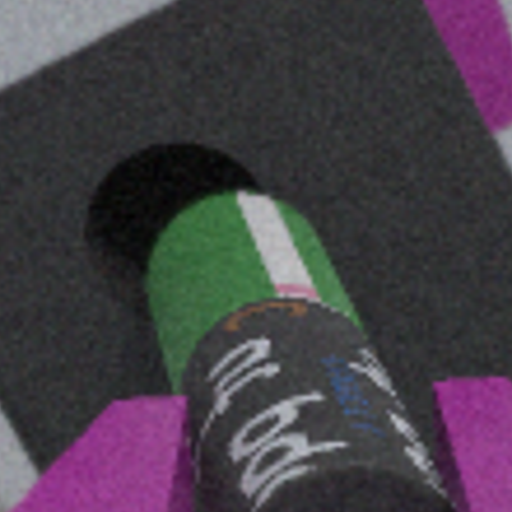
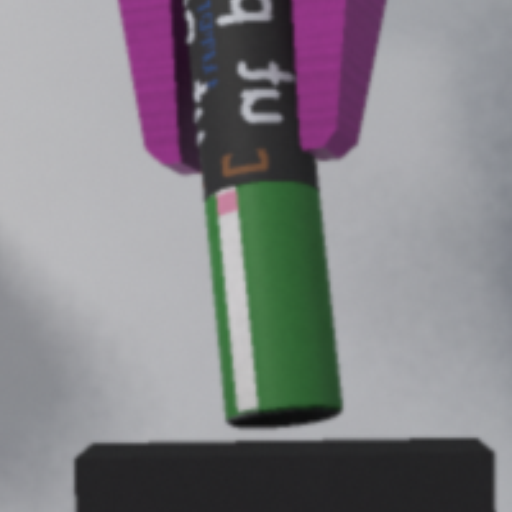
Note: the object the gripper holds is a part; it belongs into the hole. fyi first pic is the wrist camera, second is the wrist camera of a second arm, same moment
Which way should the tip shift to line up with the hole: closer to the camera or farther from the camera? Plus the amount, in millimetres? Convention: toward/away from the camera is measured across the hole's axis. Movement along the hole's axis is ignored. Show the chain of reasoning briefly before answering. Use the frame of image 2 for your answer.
Image 2: tip at (285, 420), hole at (309, 443)
Image 1: tip at (236, 278), hole at (179, 234)
Let g be the gap along the axis, d the offset away from image 2's camera, and s the offset to the right in image 2
s ≈ -2.1 mm
In image 2 it looks 2.1 mm out along the axis: 1.0 g - 0.03 d = 2.1
In image 1 it looks 2.1 mm out along the axis: 0.24 g + 0.8 d + 0.55 s = 2.1
Solving: g = 2.2 mm, d = 3.4 mm
Answer: Closer, 3.4 mm
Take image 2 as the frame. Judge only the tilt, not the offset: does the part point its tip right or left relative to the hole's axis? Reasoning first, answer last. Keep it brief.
Tip at (285, 420)
30 mm back along its center line: (251, 96)
If it were straight, that would be at (280, 85)
The difference has a component of 29.3 px left
At about 11.07 px/mm, that's 29.3 / 11.07 = 2.6 mm
Its tail end leans asin(2.6 / 30) = 5° that way, so its tip points right
Answer: Right
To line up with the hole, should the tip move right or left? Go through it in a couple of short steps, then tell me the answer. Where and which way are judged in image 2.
Tip at (285, 420), hole at (309, 443)
Gap along the axis ≈ 2.2 mm
Pushed straight in, it lands at (285, 444)
Its miss has a component of 23.7 px left
Scale that way ≈ 11.46 px/mm
Offset = 23.7 / 11.46 = 2.1 mm
Answer: Right
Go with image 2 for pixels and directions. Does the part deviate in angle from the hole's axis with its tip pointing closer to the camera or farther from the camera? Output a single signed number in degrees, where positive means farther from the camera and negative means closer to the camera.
-6
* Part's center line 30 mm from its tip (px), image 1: (307, 462)
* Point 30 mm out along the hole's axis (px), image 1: (159, 380)
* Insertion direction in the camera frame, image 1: [-0.04, -0.17, 0.99]
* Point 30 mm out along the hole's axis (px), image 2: (304, 99)
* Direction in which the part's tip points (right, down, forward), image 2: [0.11, 0.98, -0.14]
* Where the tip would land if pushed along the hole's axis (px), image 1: (237, 269)
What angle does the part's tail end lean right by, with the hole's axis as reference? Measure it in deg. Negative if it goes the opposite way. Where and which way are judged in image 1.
+7
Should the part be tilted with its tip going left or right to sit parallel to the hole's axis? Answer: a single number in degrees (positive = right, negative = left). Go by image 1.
+7
